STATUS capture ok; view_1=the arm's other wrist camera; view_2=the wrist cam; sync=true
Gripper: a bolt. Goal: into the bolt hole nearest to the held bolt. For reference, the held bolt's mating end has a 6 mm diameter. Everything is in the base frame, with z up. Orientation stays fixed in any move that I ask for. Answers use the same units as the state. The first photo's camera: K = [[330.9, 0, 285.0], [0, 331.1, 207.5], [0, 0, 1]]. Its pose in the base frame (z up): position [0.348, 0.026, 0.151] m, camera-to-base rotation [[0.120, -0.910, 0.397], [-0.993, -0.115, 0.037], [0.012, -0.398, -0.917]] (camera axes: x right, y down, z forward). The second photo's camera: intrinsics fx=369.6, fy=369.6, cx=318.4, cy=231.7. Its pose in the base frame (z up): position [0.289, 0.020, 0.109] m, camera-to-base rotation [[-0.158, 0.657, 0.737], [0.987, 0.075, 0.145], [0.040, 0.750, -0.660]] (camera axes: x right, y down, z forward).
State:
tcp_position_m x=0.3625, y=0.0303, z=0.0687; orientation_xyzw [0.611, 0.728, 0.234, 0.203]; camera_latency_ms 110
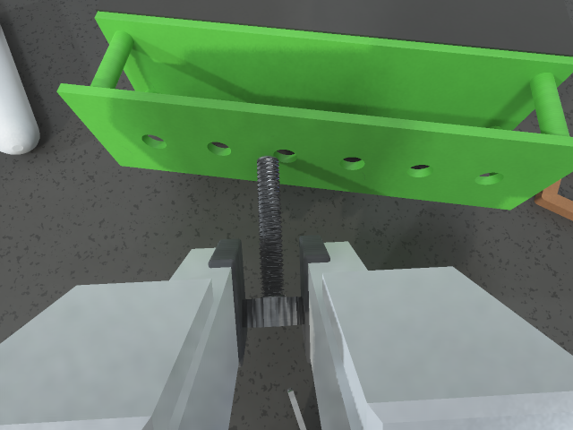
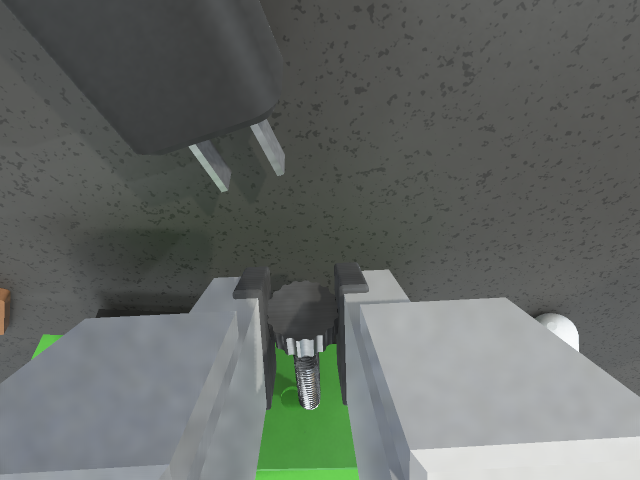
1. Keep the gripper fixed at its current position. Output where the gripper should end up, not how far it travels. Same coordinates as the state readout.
x=0.3625, y=0.0303, z=0.0687
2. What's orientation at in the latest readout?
[0.611, 0.728, 0.234, 0.203]
